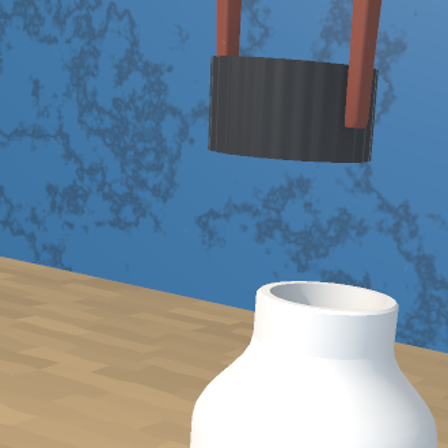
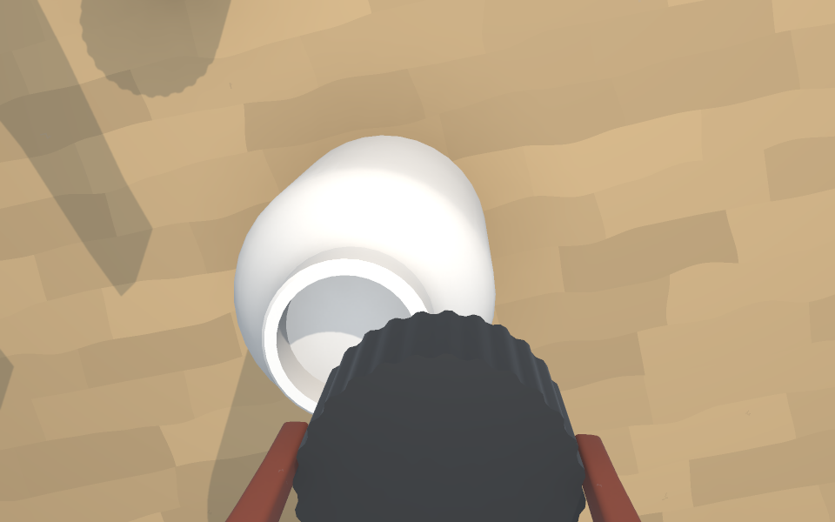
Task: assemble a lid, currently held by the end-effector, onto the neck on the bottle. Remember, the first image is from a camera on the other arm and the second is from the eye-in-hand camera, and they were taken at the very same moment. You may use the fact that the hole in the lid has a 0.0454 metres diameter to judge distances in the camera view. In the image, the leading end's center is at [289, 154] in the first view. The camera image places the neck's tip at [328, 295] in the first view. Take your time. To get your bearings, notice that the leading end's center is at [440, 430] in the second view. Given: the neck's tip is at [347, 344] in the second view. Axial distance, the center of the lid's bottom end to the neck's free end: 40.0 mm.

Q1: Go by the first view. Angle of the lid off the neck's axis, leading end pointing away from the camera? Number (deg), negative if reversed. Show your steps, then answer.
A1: If it were straight, the lid would be seen about 88° from end-on
It's seen about 87° from end-on
Its rear end leans 88 - 87 = 1° nearer to the camera, so its leading end points further from the camera
Final answer: 1
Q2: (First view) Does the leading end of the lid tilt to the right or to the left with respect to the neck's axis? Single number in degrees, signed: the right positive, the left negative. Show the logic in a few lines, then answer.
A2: Leading end at [289, 154]
20 mm back along its center line: [293, 88]
If it were straight, that would be at [295, 88]
The difference has a component of 1.6 px to the left
At about 3.25 px/mm, that's 1.6 / 3.25 = 0.5 mm
Its rear end leans asin(0.5 / 20) = 1° that way, so its leading end points to the right
Final answer: 1
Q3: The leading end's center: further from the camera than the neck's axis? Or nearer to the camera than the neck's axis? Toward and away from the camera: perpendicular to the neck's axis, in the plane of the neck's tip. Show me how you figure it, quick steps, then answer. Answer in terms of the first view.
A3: The first view: leading end at [289, 154], neck at [328, 295]
The second view: leading end at [440, 430], neck at [347, 344]
Let g be the gap along the axis, d the offset away from the first view's camera, and s the offset to the right in the first view
s ≈ -15.7 mm
In the first view it looks 42.8 mm out along the axis: 0.98 g + 0.2 d + 0.01 s = 42.8
In the second view it looks 24.0 mm across the axis (right is positive): 0.87 d - 0.5 s = 24.0
Solving: g = 40.0 mm, d = 18.6 mm
Final answer: further
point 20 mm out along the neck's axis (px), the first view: [334, 230]
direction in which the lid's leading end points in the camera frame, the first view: [-0.07, 0.96, 0.26]
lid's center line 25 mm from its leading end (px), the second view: [438, 487]
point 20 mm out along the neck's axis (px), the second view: [336, 374]
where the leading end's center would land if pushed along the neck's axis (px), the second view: [443, 360]
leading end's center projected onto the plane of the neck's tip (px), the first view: [279, 279]
